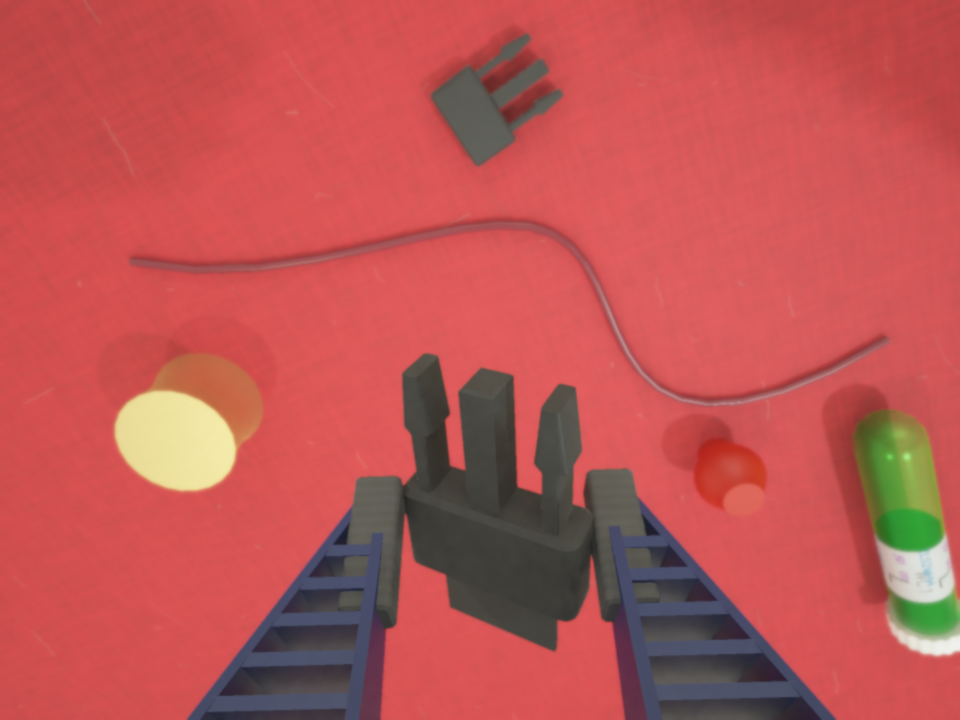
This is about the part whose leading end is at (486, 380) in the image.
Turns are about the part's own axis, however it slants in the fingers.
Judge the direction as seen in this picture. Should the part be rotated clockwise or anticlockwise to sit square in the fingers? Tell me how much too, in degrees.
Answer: anticlockwise, 28°
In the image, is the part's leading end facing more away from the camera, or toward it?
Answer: toward
